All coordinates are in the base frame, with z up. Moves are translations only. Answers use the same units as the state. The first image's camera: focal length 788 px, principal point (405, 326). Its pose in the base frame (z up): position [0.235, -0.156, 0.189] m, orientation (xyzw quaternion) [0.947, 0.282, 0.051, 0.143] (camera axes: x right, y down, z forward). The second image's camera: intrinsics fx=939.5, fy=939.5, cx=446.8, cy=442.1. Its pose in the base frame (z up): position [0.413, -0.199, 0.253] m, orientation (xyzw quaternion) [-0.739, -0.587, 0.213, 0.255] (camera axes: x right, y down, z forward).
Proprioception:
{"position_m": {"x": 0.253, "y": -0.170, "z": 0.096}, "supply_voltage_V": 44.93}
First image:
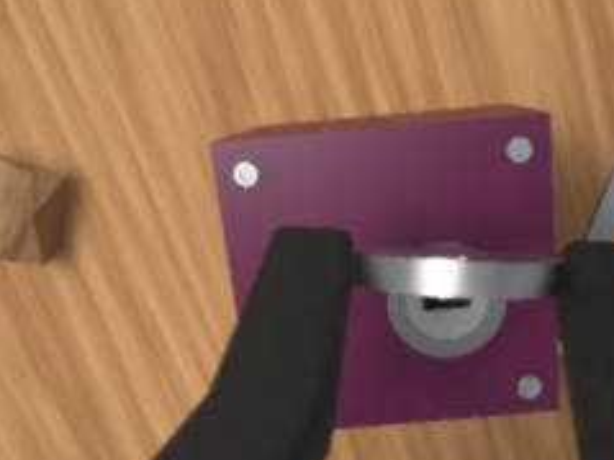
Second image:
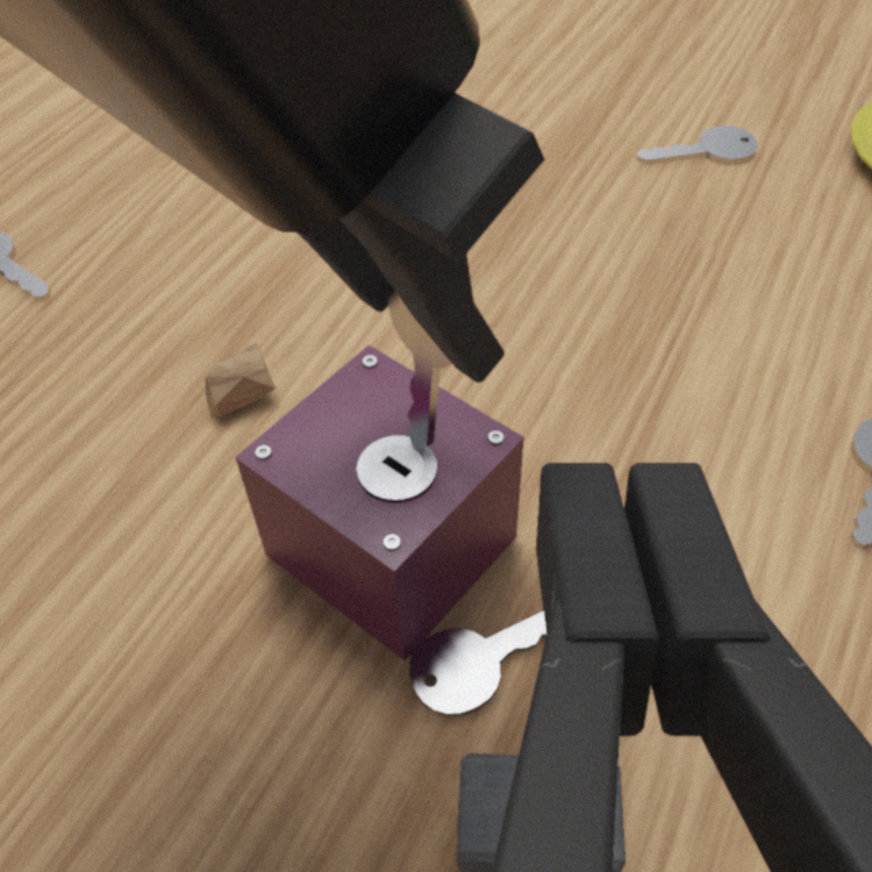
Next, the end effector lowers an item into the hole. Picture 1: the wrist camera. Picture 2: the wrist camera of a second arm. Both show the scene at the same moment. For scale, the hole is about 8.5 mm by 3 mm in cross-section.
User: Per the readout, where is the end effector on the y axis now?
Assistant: -0.170
